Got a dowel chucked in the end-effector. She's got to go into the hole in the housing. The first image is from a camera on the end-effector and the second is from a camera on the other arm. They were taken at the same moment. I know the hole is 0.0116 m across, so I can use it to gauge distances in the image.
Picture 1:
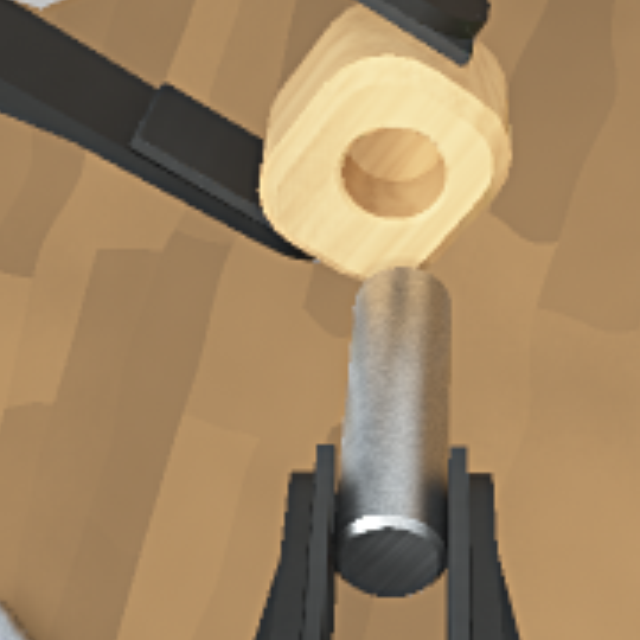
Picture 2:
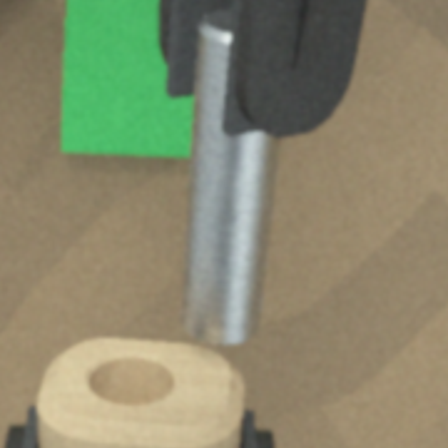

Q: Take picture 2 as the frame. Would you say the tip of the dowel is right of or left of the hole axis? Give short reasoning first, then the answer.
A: Leading end at (220,326), hole at (132,377)
Gap along the axis ≈ 3.2 mm
Pushed straight in, it lands at (218,345)
Its miss has a component of 84.9 px right
Scale that way ≈ 7.23 px/mm
Offset = 84.9 / 7.23 = 11.7 mm
Final answer: right

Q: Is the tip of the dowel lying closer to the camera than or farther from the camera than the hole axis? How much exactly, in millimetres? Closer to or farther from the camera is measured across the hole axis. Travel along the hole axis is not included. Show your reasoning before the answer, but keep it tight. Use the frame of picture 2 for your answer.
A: Picture 2: leading end at (220,326), hole at (132,377)
Picture 1: leading end at (403,303), hole at (394,177)
Let g be the gap along the axis, d the offset away from picture 2's camera, and s the offset to the right in picture 2
s ≈ 11.7 mm
In picture 2 it looks 7.4 mm out along the axis: 0.82 g + 0.57 d - 0.03 s = 7.4
In picture 1 it looks 1.6 mm across the axis (right is positive): 0.86 d - 0.51 s = 1.6
Solving: g = 3.3 mm, d = 8.8 mm
Final answer: farther, 8.8 mm
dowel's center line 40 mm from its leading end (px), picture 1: (389,547)
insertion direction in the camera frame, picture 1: [0.00, -0.67, 0.74]
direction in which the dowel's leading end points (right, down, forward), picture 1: [0.02, -0.67, 0.74]
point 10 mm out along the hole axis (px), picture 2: (133,314)
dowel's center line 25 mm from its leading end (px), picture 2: (234,159)
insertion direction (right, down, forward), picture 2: [-0.03, 0.79, 0.61]
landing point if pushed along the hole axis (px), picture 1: (404,287)
